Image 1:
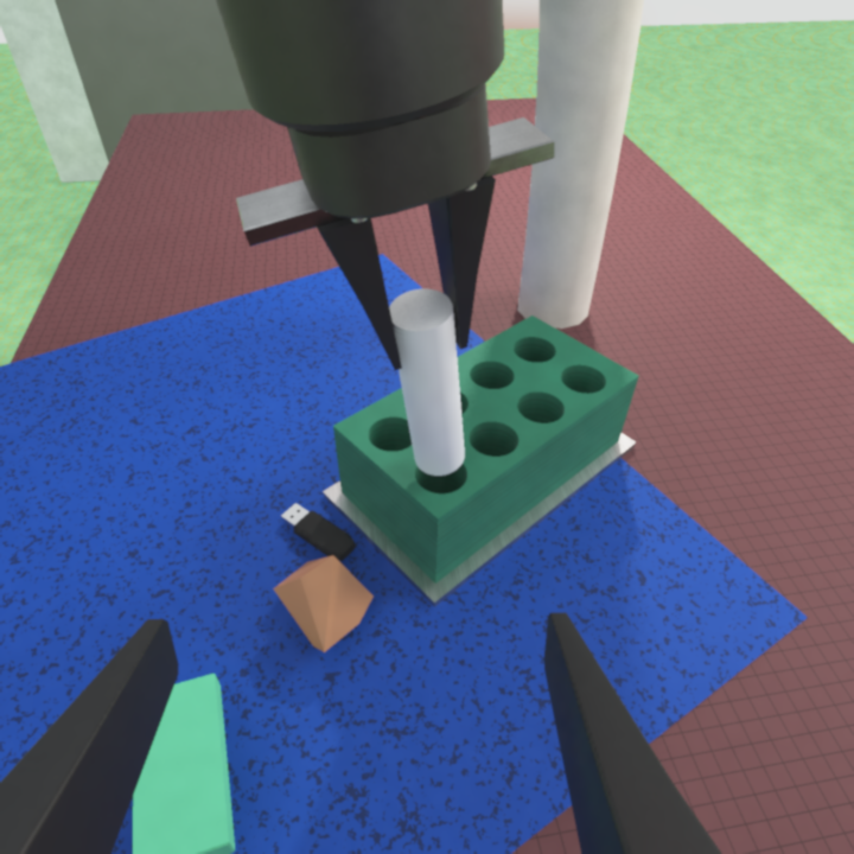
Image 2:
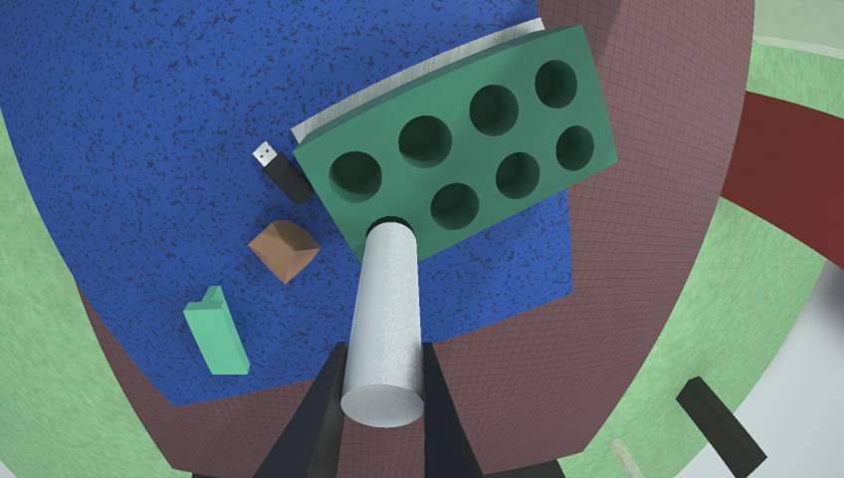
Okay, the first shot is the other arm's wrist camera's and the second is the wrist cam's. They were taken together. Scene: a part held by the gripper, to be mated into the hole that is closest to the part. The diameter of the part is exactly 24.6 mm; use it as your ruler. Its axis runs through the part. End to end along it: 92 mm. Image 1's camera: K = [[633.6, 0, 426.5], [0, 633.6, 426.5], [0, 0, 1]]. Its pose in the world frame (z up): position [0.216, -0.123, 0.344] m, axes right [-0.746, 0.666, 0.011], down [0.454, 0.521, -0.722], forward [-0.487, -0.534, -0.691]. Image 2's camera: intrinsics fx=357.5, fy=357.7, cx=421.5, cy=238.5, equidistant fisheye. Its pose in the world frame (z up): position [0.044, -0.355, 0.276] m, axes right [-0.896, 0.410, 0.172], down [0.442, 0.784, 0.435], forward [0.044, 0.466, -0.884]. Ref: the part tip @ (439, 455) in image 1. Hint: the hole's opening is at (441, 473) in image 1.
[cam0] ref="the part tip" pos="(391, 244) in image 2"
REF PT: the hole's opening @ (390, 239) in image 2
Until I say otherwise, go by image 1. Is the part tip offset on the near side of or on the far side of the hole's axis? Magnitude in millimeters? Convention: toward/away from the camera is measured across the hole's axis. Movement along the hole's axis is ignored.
Far side, 2.3 mm
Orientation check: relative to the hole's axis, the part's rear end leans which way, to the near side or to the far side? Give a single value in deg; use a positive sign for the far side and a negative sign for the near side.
-7
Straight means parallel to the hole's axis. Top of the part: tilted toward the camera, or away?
Toward
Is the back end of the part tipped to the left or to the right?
left
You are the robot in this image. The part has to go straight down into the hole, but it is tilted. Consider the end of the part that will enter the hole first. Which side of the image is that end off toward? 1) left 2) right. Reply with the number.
2
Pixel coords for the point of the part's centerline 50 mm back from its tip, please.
(430, 385)
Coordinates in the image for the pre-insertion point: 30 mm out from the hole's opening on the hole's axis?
(442, 430)
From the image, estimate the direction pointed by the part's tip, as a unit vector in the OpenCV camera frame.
[0.09, 0.64, 0.77]
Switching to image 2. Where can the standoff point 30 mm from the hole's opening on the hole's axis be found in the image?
(396, 268)
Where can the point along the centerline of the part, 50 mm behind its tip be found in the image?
(387, 313)
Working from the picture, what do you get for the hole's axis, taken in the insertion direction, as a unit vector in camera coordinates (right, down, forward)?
[-0.17, -0.43, 0.88]
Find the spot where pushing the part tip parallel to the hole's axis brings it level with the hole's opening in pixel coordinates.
(389, 234)
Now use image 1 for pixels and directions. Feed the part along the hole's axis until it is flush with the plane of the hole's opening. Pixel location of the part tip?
(439, 470)
